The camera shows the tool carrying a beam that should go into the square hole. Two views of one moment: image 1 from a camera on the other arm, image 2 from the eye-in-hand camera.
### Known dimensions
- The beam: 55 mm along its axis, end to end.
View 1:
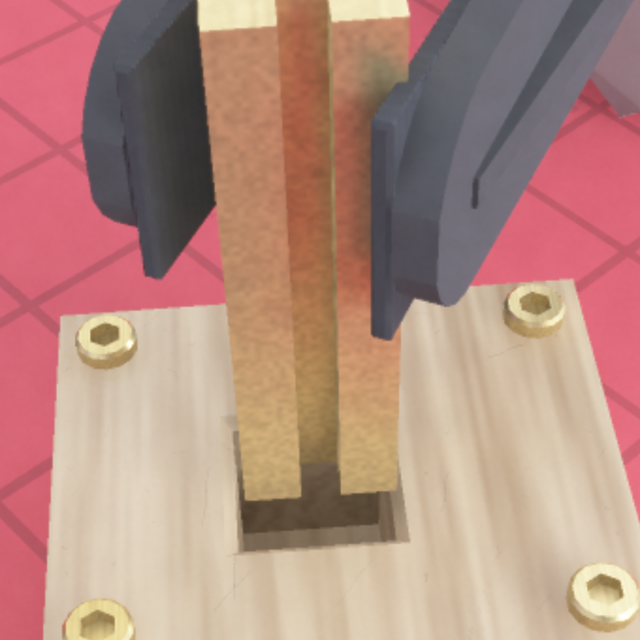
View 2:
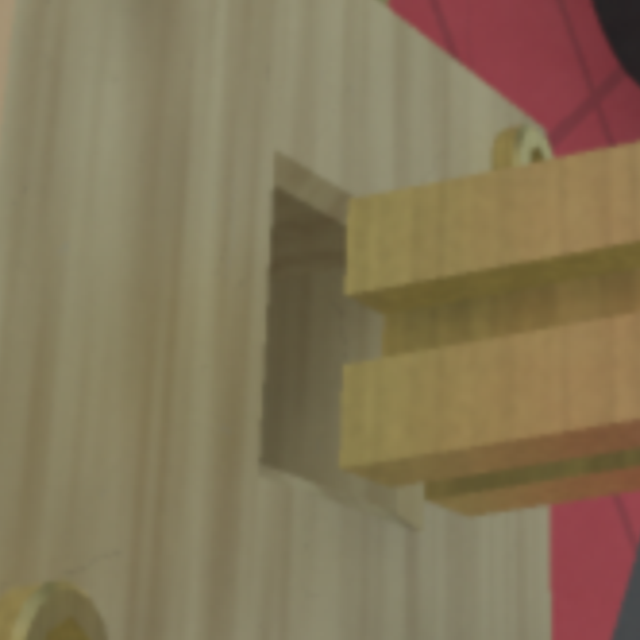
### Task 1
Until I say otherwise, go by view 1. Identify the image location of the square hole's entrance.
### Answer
(311, 476)

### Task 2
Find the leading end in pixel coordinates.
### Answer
(315, 437)

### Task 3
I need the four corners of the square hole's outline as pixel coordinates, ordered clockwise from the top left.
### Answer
(231, 423), (380, 413), (396, 533), (237, 545)

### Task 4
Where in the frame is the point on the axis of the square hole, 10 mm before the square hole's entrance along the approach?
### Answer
(308, 414)

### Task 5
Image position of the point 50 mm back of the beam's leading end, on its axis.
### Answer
(299, 22)

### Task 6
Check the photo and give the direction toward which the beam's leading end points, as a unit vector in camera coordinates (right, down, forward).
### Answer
[0.05, 0.66, 0.75]

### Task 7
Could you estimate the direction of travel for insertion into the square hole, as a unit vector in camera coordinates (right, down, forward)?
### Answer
[0.05, 0.66, 0.75]

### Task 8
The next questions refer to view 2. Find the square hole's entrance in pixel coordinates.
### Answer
(351, 347)

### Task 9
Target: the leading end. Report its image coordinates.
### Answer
(410, 362)

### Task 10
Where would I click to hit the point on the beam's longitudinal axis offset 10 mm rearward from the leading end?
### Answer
(569, 334)

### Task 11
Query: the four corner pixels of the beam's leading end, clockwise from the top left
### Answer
(348, 199), (470, 271), (469, 517), (339, 468)

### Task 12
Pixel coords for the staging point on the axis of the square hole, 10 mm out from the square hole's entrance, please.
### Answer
(507, 319)

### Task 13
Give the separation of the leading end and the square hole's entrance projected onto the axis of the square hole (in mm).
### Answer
4 mm

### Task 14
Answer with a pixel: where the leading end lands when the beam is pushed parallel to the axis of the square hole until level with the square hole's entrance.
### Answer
(345, 373)

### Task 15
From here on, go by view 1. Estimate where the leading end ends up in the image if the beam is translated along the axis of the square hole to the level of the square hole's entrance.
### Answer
(316, 463)

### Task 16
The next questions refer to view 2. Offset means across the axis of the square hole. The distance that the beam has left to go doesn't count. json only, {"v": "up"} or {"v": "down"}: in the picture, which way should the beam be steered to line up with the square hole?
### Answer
{"v": "up"}

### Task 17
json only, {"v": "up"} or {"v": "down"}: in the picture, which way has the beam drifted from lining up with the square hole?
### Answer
{"v": "down"}

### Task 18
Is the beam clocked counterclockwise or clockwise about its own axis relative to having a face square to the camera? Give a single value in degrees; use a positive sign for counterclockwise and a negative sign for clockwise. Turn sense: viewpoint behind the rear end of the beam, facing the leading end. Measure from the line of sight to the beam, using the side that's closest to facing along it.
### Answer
-18

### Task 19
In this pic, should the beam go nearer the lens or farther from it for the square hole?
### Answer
Farther

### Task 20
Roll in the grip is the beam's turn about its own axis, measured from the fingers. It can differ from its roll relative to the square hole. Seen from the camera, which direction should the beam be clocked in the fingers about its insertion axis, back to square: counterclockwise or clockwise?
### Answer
clockwise

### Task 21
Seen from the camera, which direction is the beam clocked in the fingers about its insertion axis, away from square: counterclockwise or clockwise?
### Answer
counterclockwise

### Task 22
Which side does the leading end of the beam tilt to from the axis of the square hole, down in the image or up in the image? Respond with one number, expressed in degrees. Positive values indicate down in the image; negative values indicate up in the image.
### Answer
0
